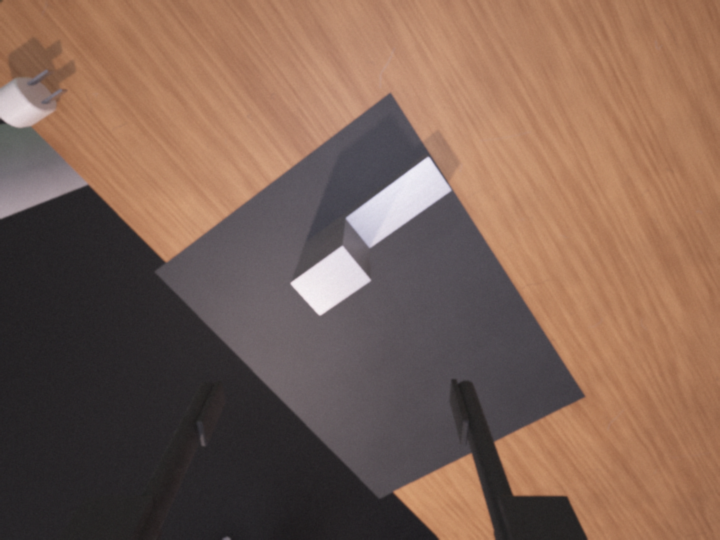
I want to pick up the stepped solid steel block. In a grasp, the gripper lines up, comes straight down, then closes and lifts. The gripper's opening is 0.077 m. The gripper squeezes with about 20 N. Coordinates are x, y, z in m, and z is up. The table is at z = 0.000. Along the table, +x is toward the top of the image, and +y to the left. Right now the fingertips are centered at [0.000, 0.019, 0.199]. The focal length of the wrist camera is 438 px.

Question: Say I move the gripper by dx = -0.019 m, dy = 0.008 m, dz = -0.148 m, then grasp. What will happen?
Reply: It's held firmly, and lifts cleanly.

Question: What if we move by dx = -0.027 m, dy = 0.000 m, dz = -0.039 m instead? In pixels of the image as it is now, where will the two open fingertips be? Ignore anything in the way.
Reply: [256, 381] and [429, 380]

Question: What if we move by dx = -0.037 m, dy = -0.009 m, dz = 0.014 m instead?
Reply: [252, 503] and [476, 503]

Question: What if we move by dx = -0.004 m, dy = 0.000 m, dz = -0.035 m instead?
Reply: [249, 344] and [434, 343]

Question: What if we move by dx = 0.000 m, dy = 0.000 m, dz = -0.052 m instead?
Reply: [257, 314] and [428, 313]

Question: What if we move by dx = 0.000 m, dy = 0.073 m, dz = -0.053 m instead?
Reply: [95, 312] and [265, 311]

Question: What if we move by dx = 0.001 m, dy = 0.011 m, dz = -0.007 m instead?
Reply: [198, 375] and [415, 374]

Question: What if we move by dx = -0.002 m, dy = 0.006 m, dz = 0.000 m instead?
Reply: [208, 395] and [433, 394]
